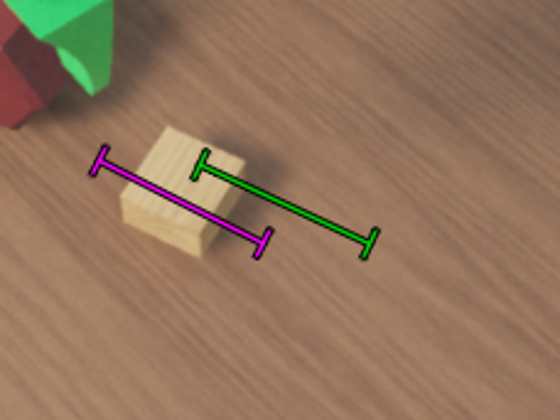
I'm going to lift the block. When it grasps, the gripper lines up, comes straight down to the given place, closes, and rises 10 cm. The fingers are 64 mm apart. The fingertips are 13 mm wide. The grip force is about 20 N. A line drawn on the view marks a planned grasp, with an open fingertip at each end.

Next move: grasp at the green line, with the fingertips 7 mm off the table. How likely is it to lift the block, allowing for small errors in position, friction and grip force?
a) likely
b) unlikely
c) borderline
b
